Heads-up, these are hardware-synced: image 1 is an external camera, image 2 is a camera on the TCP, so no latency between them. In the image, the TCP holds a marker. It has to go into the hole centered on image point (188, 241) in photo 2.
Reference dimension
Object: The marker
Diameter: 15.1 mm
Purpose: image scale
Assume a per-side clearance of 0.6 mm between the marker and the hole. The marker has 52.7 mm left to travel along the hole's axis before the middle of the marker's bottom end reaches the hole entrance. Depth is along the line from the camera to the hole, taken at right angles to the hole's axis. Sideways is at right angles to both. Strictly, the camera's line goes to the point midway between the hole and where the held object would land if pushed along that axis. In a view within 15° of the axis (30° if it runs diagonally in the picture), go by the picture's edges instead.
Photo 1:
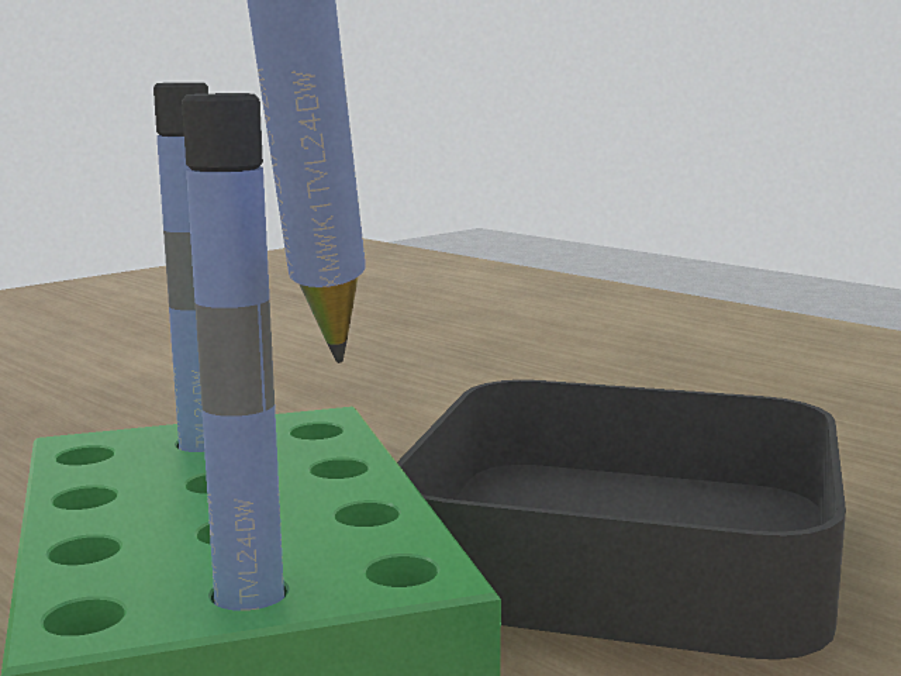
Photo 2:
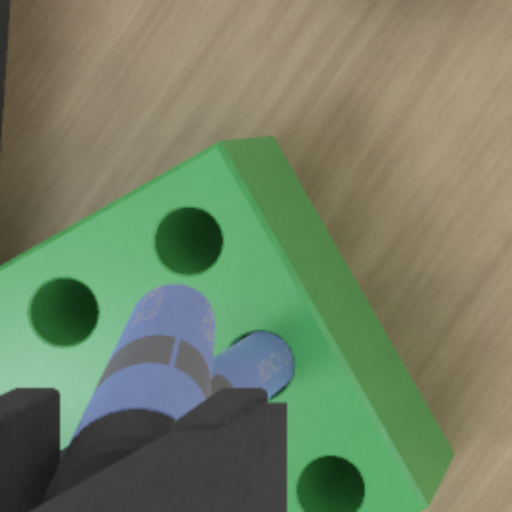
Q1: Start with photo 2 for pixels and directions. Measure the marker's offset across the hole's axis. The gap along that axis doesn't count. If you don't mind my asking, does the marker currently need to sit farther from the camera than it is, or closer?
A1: farther
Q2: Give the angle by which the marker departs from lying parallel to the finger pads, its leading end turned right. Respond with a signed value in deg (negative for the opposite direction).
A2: -16.7
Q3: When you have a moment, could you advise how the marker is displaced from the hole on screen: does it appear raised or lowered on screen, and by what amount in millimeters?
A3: Lowered, 12.9 mm
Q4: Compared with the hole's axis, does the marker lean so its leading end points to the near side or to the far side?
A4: Far side
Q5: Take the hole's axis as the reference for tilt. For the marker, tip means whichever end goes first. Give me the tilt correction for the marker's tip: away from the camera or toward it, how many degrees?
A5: Toward the camera, 15.8°
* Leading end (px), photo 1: (339, 361)
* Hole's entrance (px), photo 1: (401, 569)
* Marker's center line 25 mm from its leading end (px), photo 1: (324, 251)
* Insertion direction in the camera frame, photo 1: [0.01, 0.97, 0.24]
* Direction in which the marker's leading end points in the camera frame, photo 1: [0.06, 0.86, 0.51]
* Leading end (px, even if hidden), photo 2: (177, 308)
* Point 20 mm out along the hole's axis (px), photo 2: (158, 250)
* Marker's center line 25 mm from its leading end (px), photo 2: (172, 327)
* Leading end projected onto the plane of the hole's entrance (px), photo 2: (251, 274)
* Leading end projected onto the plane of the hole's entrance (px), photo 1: (347, 596)
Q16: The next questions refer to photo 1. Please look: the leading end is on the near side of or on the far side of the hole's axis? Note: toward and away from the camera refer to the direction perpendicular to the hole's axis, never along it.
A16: Near side
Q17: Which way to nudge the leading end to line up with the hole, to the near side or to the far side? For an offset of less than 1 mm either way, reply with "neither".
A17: Far side
